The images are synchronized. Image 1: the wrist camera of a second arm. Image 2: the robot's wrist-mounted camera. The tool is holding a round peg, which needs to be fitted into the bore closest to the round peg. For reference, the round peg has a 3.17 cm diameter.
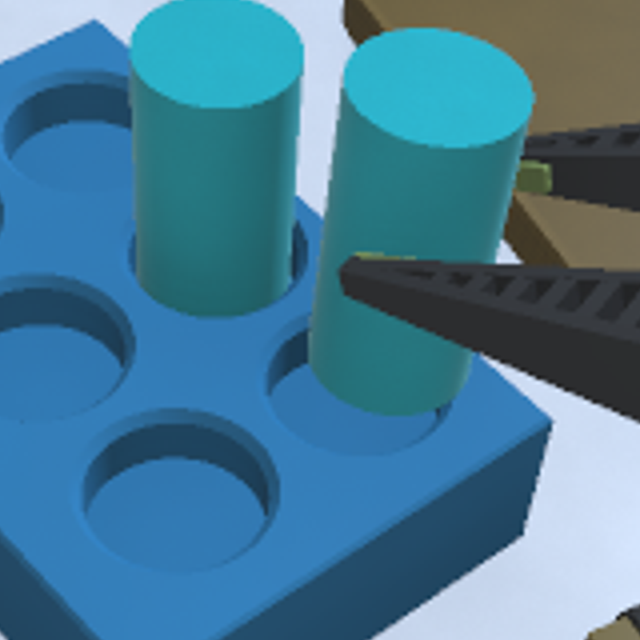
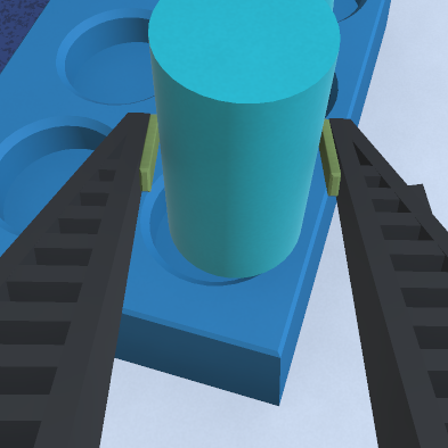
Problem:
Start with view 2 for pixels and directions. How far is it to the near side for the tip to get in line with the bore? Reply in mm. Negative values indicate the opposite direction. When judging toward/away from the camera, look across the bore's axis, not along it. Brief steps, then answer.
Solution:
View 2: tip at (235, 218), bore at (218, 214)
View 1: tip at (388, 356), bore at (355, 379)
Let g be the gap along the axis, d the offset away from view 2's camera, and s the offset to the right in view 2
s ≈ 3.9 mm
In view 2 it looks -1.3 mm out along the axis: 0.52 g + 0.85 d - 0.02 s = -1.3
In view 1 it looks 5.8 mm across the axis (right is positive): -0.94 d + 0.35 s = 5.8
Solving: g = 5.4 mm, d = -4.7 mm
Answer: -4.7
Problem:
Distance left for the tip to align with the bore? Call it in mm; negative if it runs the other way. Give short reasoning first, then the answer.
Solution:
Tip at (235, 218), bore at (218, 214)
Gap along the axis ≈ 5.4 mm
Pushed straight in, it lands at (236, 229)
Its miss has a component of 15.7 px right
Scale that way ≈ 4.06 px/mm
Offset = 15.7 / 4.06 = 3.9 mm
Answer: 3.9
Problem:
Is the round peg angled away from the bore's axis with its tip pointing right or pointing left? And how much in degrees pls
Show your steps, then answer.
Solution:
Tip at (235, 218)
50 mm back along its center line: (242, 75)
If it were straight, that would be at (222, 74)
The difference has a component of 19.5 px right
At about 5.6 px/mm, that's 19.5 / 5.6 = 3.5 mm
Its top leans asin(3.5 / 50) = 4° that way, so its tip points left
Answer: Left, 4°
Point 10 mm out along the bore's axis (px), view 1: (359, 343)
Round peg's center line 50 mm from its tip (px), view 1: (428, 140)
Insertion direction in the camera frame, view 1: [-0.06, 0.53, 0.85]
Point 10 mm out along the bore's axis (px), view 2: (216, 192)
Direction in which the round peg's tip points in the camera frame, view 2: [-0.06, 0.55, 0.84]
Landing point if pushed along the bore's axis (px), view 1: (385, 375)
